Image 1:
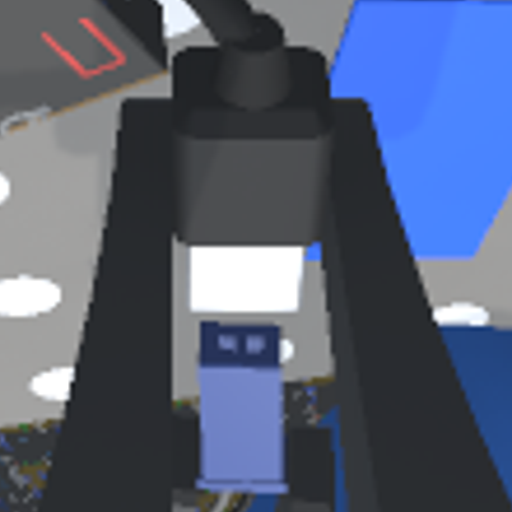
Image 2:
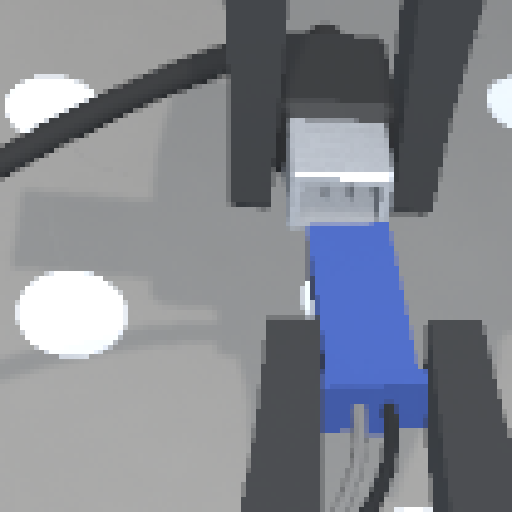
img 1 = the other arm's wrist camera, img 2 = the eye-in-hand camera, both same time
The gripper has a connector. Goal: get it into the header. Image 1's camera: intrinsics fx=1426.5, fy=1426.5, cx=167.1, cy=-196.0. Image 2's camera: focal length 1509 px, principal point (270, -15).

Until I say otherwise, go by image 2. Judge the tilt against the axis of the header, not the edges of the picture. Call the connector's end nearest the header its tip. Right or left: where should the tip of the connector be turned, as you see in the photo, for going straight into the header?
right

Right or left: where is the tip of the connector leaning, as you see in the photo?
left

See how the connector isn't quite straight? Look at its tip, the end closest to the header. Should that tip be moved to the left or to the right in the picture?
Right

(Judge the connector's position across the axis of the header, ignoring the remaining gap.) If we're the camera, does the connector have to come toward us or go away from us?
away from us

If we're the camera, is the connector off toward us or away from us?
toward us
